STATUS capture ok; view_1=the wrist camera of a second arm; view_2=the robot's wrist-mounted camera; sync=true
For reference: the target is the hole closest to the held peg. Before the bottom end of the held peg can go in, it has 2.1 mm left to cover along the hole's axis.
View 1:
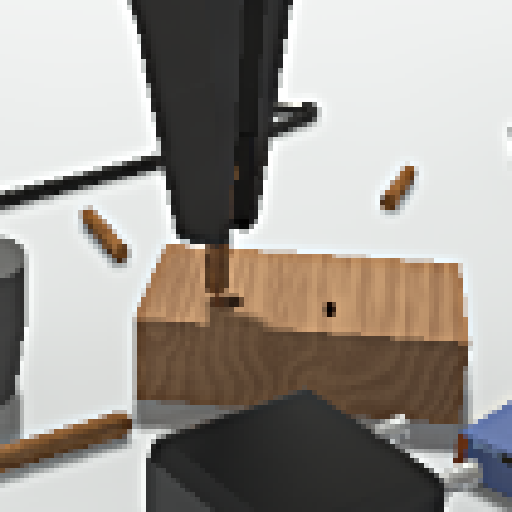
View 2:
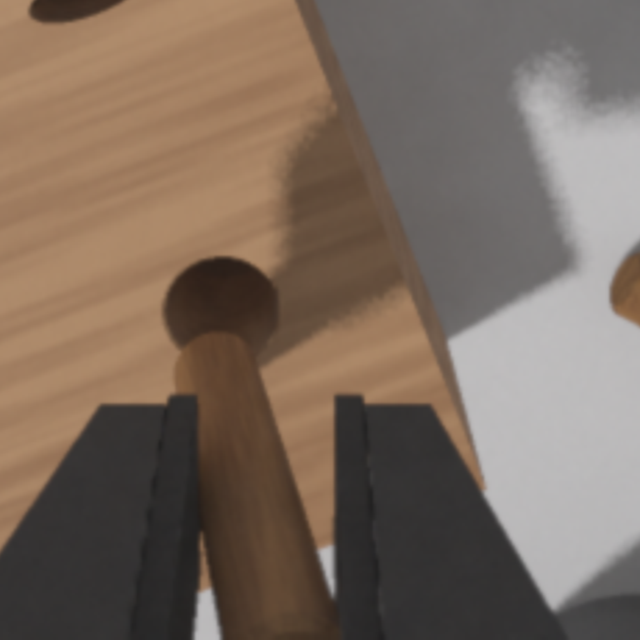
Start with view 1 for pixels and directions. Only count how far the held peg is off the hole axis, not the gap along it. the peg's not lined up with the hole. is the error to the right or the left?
to the left
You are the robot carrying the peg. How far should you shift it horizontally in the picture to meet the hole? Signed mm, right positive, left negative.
+2.2 mm
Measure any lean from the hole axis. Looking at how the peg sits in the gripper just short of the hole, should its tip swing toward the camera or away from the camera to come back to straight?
Its tip should swing 9.6° toward the camera.
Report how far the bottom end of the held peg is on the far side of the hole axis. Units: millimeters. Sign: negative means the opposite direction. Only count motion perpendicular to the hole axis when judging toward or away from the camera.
+1.6
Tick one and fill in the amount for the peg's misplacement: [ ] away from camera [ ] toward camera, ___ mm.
Away from camera, 1.6 mm
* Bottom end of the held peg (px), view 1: (216, 288)
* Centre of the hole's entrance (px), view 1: (226, 301)
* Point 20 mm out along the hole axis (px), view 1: (228, 212)
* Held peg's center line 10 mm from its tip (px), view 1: (218, 248)
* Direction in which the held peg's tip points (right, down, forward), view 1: [0.01, 0.81, 0.59]
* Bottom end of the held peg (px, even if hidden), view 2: (214, 369)
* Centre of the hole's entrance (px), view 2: (222, 311)
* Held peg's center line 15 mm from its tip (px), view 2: (245, 492)
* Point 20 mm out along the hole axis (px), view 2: (213, 511)
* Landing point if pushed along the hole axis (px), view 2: (215, 351)
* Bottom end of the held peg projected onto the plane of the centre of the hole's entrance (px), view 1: (215, 297)
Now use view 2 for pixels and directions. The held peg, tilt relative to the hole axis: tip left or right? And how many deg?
7.2° left
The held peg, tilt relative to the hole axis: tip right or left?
Left
